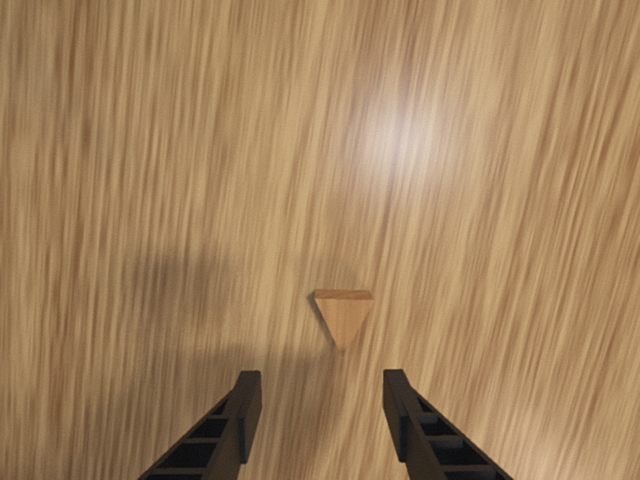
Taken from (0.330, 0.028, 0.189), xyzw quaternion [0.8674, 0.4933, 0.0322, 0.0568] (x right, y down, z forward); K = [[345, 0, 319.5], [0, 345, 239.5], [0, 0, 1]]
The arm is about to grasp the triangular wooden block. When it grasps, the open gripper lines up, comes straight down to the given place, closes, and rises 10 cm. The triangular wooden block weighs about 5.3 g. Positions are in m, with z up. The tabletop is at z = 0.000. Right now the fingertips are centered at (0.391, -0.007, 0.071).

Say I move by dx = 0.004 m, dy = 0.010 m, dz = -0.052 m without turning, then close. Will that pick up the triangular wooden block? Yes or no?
No
